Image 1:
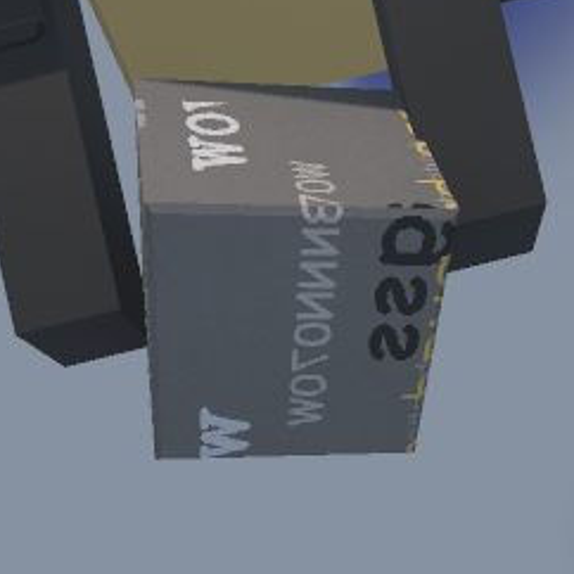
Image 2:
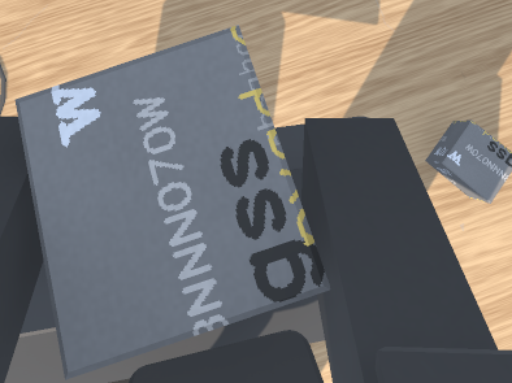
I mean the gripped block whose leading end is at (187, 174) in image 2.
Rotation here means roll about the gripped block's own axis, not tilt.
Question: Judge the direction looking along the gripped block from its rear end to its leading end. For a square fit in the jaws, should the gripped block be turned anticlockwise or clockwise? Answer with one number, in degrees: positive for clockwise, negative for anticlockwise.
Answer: 18

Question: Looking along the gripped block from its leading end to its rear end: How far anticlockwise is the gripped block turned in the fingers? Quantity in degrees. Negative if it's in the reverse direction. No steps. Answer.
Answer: -18

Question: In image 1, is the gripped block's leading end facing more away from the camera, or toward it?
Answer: toward

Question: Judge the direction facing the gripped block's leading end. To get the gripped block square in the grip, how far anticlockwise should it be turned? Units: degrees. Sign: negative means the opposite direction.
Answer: 18

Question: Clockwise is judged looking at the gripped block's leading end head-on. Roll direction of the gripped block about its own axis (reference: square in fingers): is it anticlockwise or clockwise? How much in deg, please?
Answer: 18° clockwise
